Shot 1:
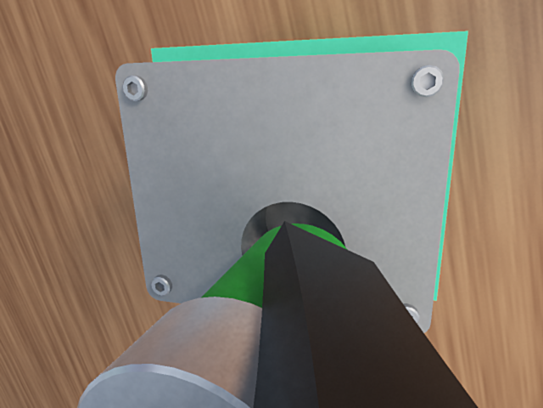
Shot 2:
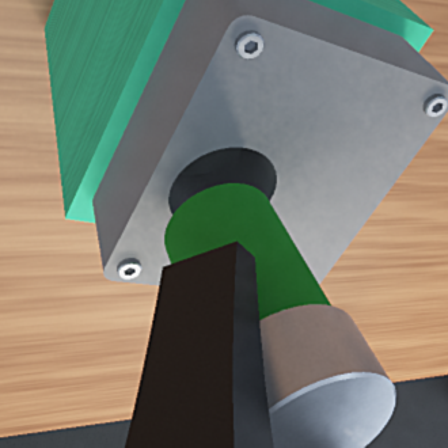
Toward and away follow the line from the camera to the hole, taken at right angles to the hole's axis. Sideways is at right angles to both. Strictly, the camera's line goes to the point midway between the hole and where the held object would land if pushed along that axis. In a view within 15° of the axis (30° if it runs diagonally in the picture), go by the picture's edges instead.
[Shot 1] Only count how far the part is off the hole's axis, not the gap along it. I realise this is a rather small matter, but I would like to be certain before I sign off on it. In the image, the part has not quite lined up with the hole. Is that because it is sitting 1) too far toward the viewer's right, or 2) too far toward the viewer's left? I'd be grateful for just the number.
1
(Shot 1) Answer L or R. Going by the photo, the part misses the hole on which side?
R
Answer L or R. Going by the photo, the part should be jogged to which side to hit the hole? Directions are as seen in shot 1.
L
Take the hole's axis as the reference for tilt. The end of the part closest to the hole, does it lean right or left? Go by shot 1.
It leans right.
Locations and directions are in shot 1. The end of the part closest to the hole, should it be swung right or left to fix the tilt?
It should be swung left.
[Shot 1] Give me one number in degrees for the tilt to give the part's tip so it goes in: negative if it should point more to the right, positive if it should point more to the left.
+4°
